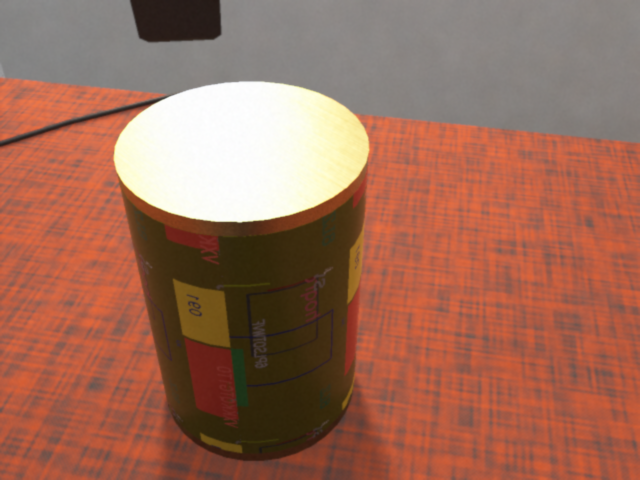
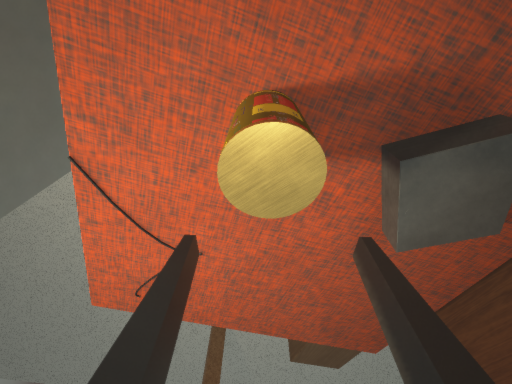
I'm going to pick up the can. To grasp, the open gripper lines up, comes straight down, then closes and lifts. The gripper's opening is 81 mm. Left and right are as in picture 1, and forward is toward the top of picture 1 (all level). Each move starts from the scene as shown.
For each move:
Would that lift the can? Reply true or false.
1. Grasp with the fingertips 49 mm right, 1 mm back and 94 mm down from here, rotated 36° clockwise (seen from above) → false
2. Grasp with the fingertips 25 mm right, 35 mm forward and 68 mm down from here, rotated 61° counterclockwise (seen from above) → false
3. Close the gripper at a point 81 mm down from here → true
